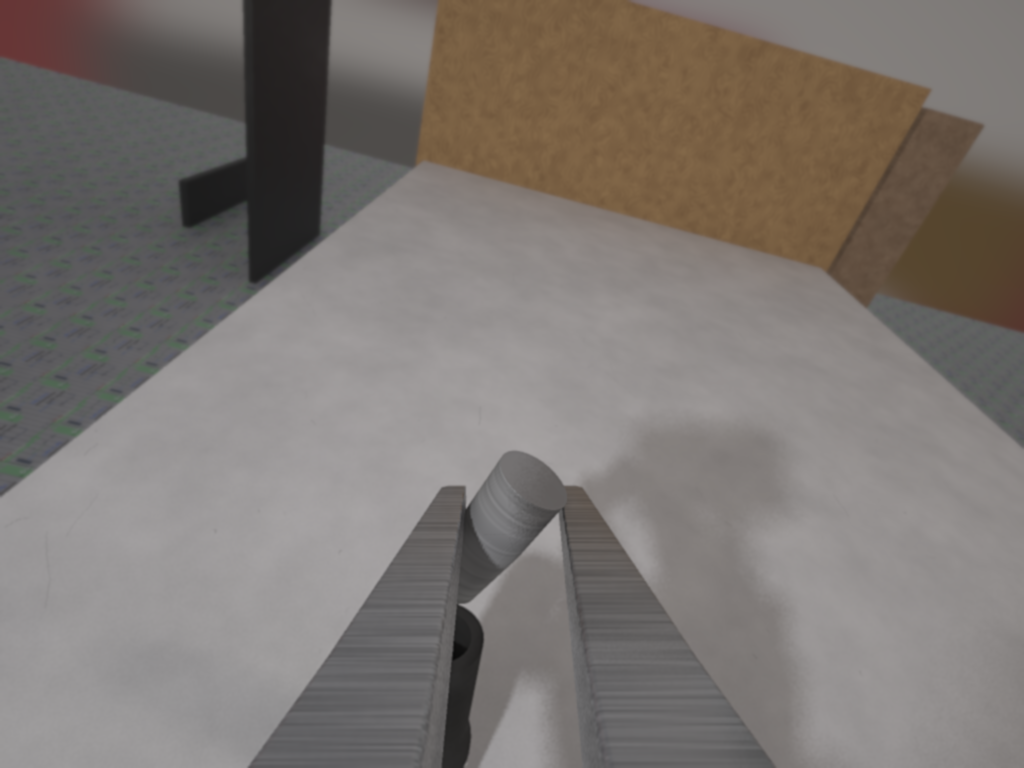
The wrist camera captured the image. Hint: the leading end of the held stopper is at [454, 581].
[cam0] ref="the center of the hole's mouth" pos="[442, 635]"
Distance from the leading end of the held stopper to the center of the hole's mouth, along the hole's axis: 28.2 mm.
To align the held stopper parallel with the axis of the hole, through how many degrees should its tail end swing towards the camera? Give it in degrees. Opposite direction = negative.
0
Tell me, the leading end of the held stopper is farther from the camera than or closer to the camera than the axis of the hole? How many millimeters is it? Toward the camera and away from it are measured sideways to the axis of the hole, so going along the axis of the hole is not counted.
Closer, 7.6 mm
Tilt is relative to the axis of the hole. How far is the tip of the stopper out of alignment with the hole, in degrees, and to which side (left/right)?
22 degrees, left
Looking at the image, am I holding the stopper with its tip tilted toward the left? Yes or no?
Yes
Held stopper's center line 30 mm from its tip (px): [525, 490]
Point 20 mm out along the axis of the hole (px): [450, 580]
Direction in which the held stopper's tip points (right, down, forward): [-0.52, 0.75, 0.40]
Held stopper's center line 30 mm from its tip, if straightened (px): [470, 473]
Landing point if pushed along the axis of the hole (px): [442, 662]
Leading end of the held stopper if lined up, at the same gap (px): [453, 555]
